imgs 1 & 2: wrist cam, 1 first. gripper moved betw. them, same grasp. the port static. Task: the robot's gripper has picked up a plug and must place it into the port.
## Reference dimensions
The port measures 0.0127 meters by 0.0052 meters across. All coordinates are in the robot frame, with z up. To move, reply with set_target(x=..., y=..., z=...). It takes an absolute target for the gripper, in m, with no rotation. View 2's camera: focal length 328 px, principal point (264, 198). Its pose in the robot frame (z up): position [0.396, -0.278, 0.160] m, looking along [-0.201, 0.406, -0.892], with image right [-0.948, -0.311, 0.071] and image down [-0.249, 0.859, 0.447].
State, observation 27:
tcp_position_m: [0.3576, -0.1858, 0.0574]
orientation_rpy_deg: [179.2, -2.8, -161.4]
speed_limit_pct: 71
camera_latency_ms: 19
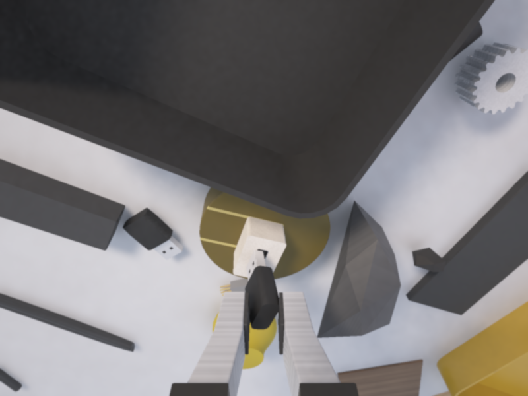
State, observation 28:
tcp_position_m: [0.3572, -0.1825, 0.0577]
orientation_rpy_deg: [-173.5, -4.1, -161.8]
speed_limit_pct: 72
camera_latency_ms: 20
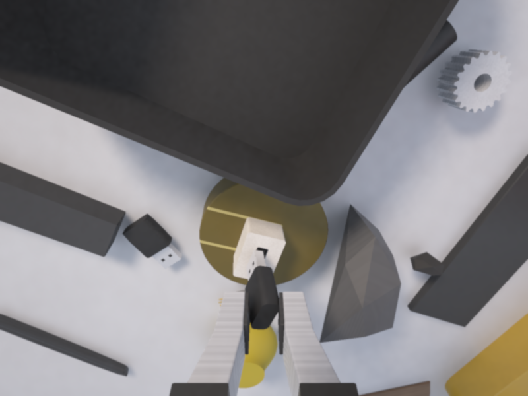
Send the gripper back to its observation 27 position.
set_target(x=0.3576, y=-0.1858, z=0.0574)
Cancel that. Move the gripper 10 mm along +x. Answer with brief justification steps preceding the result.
Now at [0.3572, -0.1825, 0.0577]
Move by [0.0100, 0.0000, 0.0000]
x: 0.3572 + 0.0100 = 0.3672
y: -0.1825 + 0.0000 = -0.1825
z: 0.0577 + 0.0000 = 0.0577
=> set_target(x=0.3672, y=-0.1825, z=0.0577)
